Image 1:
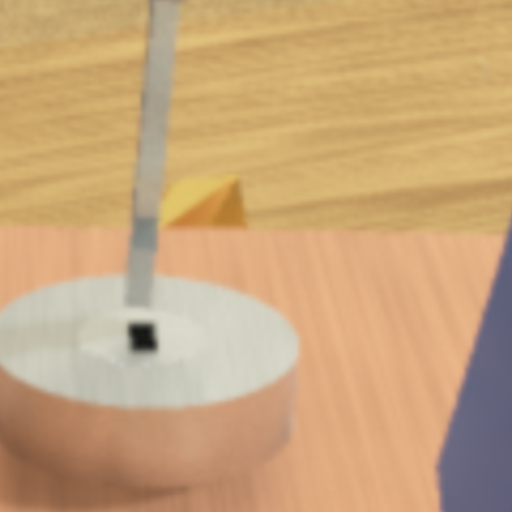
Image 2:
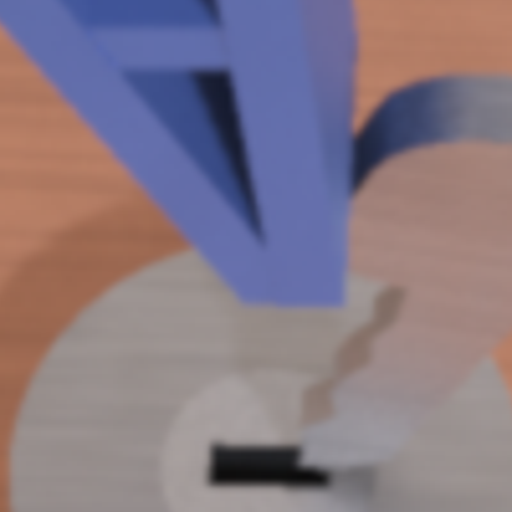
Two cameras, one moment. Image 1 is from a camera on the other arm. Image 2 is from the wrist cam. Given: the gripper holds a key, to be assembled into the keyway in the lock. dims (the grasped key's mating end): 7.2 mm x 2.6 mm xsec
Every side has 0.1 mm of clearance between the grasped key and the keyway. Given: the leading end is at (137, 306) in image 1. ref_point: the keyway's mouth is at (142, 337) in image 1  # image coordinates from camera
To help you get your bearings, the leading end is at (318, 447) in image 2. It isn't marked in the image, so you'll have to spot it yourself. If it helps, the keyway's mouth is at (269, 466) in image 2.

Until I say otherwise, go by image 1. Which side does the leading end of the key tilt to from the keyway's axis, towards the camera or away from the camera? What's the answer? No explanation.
Towards

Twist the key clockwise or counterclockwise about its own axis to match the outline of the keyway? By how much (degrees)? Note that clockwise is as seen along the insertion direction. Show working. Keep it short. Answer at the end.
Across its leading end, its midline runs from (124, 304) to (149, 307)
Matched to the keyway, that would run from (124, 305) to (149, 307)
So it's rolled about 0°
=> 0°

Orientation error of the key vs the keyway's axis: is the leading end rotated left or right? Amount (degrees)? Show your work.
Leading end at (137, 306)
20 mm back along its center line: (155, 110)
If it were straight, that would be at (142, 121)
The difference has a component of 11.9 px right
At about 10.09 px/mm, that's 11.9 / 10.09 = 1.2 mm
Its upper end leans asin(1.2 / 20) = 3° that way, so its leading end points left
=> 3° left

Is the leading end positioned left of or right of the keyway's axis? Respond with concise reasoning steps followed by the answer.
Leading end at (137, 306), keyway at (142, 337)
Gap along the axis ≈ 2.2 mm
Pushed straight in, it lands at (136, 325)
Its miss has a component of 6.4 px left
Scale that way ≈ 9.85 px/mm
Offset = 6.4 / 9.85 = 0.6 mm
=> Left

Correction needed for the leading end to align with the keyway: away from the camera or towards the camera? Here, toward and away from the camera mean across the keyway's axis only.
Towards

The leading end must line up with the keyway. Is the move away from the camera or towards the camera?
Towards
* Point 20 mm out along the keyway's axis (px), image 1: (148, 152)
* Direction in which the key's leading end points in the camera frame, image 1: [-0.08, 0.95, 0.29]
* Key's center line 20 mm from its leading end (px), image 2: (414, 338)
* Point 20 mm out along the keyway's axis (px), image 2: (268, 327)
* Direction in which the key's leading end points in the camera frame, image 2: [-0.37, 0.35, 0.86]
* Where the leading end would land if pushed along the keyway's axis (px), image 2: (317, 460)
